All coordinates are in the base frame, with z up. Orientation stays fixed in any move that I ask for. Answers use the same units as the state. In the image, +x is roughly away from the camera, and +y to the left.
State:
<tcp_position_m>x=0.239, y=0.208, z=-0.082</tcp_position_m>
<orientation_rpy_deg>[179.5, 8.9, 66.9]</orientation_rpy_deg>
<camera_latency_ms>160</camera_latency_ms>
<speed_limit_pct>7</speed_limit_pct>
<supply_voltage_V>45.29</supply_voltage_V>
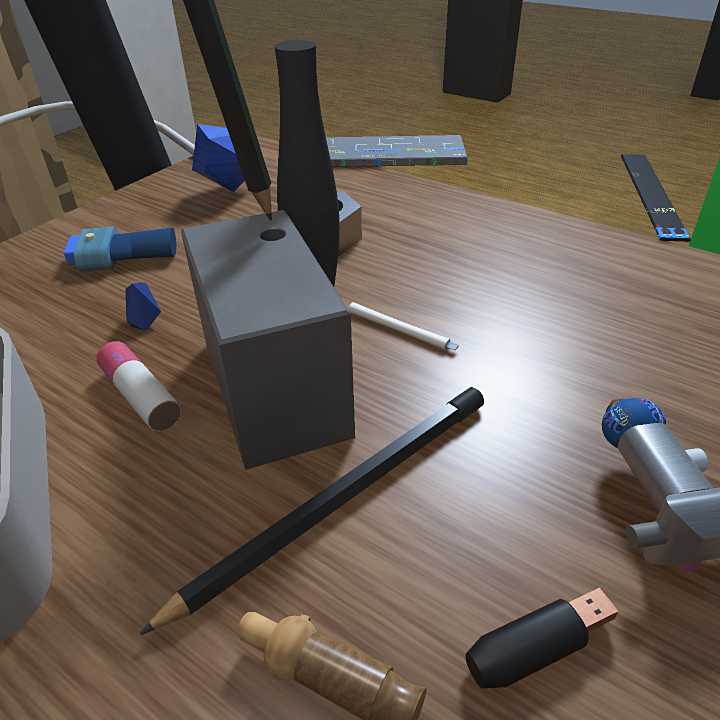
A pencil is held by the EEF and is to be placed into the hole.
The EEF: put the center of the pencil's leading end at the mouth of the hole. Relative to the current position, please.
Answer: x=0.000, y=0.000, z=-0.006

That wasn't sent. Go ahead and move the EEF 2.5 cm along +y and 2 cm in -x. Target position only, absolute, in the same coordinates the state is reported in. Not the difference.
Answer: x=0.219, y=0.233, z=-0.082
